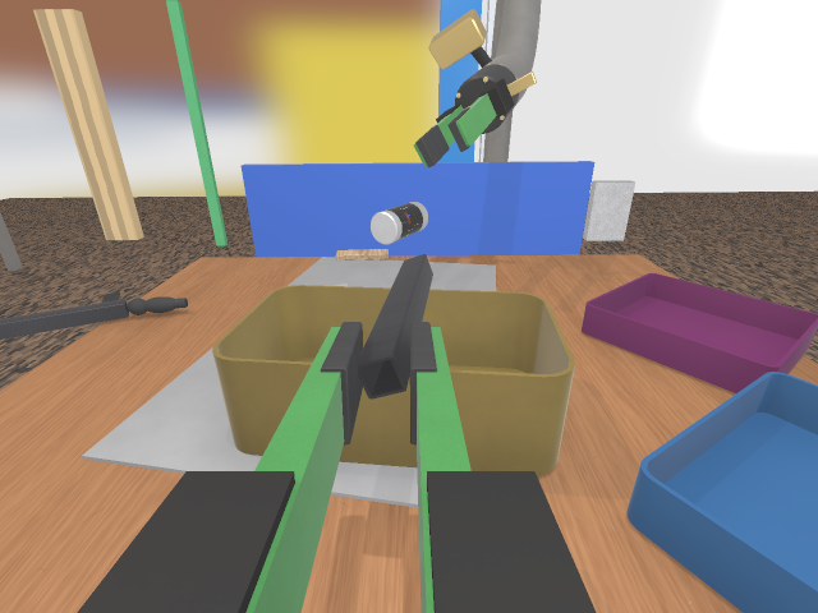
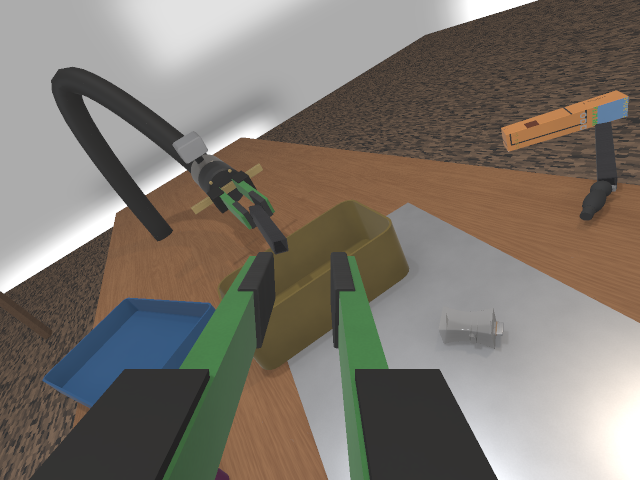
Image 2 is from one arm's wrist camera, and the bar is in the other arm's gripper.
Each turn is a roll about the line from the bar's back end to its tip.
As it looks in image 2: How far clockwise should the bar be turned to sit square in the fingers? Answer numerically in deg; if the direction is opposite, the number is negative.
-20

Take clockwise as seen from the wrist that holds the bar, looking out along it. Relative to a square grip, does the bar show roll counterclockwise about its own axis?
Yes

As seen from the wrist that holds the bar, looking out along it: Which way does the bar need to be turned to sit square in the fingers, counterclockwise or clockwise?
Clockwise

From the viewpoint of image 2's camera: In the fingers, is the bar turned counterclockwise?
No
